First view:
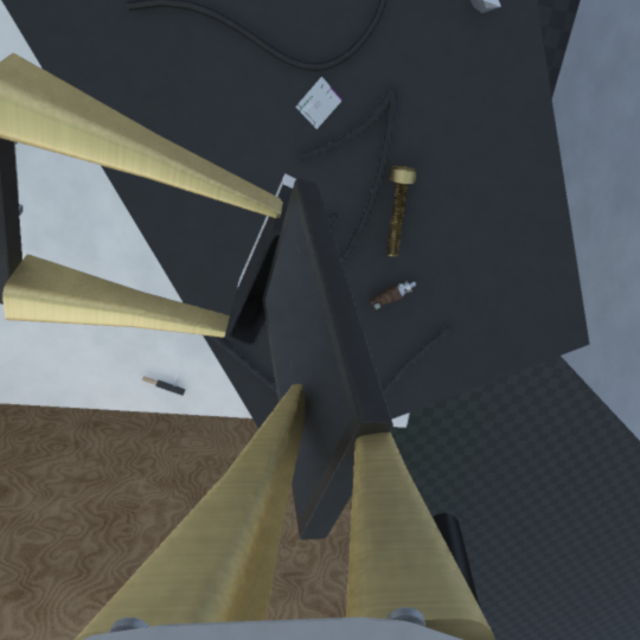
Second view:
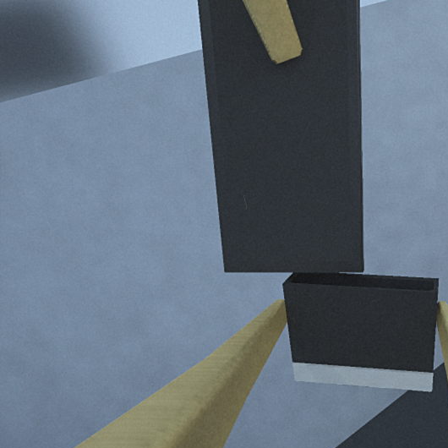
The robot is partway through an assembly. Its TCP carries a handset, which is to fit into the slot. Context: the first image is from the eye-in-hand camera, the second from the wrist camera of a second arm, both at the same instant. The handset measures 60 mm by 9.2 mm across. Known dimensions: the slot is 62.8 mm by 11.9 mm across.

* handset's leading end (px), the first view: (288, 246)
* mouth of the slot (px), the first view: (263, 294)
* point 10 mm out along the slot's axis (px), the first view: (260, 308)
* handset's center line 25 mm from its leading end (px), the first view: (296, 283)
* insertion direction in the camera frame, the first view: [-0.03, -0.72, 0.70]
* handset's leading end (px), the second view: (296, 271)
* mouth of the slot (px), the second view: (362, 280)
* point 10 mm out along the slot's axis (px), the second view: (362, 259)
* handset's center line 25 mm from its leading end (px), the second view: (293, 213)
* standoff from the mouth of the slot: 2.8 mm
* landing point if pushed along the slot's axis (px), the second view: (296, 277)
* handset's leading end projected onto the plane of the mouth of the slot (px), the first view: (288, 242)
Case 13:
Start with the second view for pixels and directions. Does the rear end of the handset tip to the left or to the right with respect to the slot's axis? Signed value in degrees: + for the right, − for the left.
2
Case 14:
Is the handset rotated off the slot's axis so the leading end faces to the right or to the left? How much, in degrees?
2 deg left
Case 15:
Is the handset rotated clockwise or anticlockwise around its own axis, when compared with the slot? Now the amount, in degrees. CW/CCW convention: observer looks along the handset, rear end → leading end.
8 deg anticlockwise
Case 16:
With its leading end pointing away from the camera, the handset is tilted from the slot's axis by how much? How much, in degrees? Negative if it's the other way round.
-13
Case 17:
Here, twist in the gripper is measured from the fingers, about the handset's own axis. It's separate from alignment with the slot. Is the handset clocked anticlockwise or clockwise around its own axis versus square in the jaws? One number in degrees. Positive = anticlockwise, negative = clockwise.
-22
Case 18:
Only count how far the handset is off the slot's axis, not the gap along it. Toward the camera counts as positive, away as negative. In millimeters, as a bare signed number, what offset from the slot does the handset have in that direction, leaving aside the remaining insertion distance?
-8.9
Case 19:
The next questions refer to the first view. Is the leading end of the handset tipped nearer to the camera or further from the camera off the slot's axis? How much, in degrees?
1 deg nearer
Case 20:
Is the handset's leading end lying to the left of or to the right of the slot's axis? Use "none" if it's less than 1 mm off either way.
right
